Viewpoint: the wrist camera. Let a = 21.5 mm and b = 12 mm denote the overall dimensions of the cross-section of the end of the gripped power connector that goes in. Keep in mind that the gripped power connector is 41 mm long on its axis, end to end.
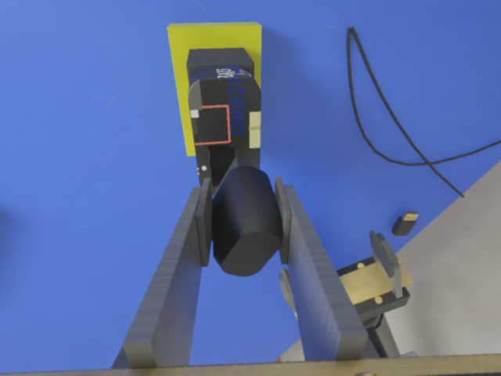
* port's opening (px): [224, 166]
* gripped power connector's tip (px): [237, 179]
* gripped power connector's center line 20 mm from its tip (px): [242, 211]
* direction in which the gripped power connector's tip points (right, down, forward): [-0.14, -0.61, 0.78]
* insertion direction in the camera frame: [-0.14, -0.58, 0.80]
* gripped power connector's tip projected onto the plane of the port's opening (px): [234, 165]

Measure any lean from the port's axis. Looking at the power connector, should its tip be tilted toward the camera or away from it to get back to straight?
away

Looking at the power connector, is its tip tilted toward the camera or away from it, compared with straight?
toward

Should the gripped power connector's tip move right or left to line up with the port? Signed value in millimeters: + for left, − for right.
4.8

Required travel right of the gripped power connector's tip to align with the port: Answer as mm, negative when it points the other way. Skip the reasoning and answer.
-4.8

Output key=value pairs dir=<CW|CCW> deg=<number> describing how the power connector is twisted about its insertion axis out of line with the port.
dir=CW deg=29.0
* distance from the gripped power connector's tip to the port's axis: 4.9 mm
